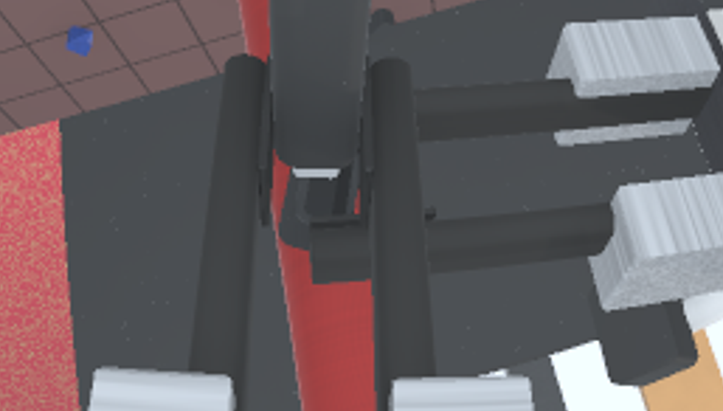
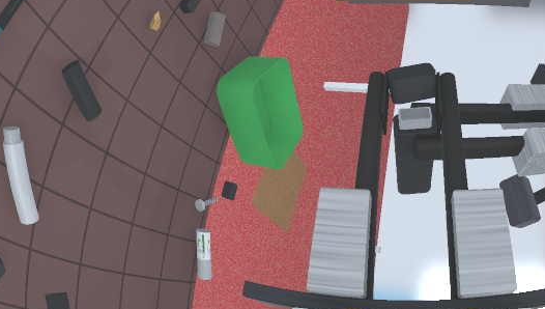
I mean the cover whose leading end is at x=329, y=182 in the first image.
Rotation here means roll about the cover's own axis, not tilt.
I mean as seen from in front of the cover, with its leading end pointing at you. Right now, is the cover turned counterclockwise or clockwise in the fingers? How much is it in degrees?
clockwise, 12.8°

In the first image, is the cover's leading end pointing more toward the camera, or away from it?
toward

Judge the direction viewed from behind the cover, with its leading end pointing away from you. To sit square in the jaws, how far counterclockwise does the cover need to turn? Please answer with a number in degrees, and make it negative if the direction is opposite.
-12.8

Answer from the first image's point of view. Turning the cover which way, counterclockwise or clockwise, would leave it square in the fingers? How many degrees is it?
counterclockwise, 12.8°
